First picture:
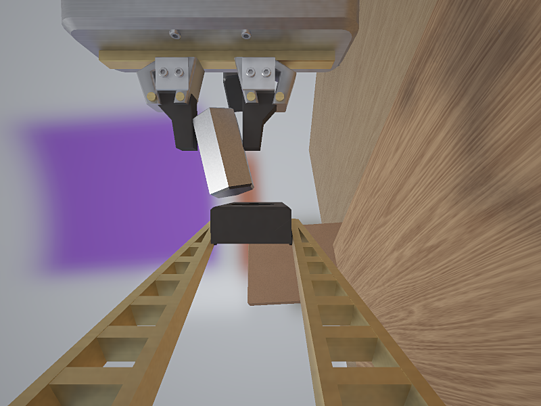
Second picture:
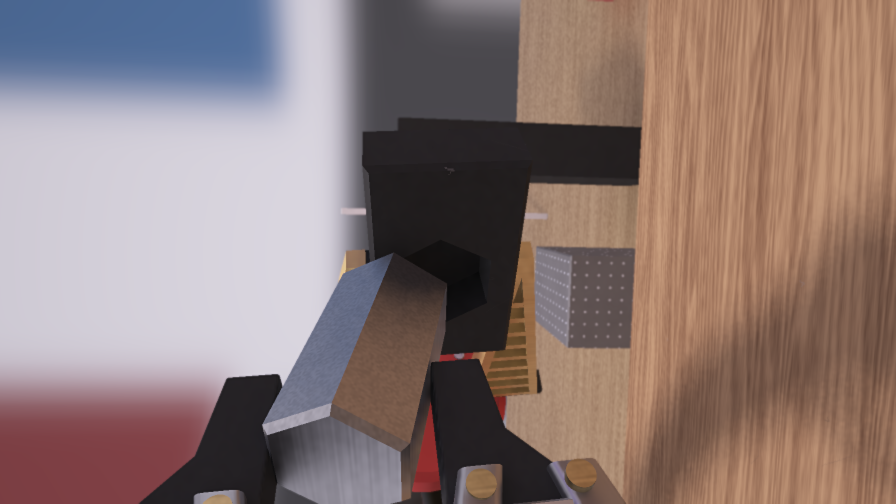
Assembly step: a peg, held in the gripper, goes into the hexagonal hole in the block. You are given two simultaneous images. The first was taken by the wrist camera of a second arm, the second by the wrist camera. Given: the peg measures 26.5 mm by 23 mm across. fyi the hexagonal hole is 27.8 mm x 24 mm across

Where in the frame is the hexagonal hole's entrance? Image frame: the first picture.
[252, 204]

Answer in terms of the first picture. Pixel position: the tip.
[233, 192]

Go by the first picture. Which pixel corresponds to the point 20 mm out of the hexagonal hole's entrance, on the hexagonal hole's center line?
[252, 167]

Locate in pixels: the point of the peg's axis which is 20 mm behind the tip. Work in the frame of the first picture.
[225, 158]

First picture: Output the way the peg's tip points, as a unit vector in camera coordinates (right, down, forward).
[0.25, 0.96, -0.09]

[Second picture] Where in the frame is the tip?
[396, 299]

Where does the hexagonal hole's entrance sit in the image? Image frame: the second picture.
[439, 285]

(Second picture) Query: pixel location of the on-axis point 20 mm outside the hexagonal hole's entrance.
[449, 349]

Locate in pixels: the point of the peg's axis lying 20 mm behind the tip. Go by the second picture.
[374, 360]

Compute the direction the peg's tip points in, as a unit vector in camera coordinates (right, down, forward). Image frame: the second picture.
[0.13, -0.52, 0.85]

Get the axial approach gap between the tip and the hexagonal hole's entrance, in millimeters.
6

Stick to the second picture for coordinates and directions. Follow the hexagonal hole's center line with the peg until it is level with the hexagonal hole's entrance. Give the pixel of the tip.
[395, 281]

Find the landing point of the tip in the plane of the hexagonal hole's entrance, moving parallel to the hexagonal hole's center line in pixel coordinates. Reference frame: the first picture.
[233, 203]

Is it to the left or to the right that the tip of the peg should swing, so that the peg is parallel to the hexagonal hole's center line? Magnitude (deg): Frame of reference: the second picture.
14 deg left

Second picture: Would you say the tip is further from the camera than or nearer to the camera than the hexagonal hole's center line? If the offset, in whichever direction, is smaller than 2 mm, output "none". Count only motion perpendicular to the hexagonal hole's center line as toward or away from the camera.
Nearer

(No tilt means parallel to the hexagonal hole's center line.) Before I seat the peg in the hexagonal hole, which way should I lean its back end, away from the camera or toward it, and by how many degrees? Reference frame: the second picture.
Away from the camera, by 9 degrees.

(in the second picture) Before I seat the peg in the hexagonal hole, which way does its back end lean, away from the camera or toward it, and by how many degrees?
Toward the camera, by 9 degrees.

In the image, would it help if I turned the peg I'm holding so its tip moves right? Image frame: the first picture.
No

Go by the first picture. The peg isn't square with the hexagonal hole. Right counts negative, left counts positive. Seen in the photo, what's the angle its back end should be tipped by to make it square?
-13°
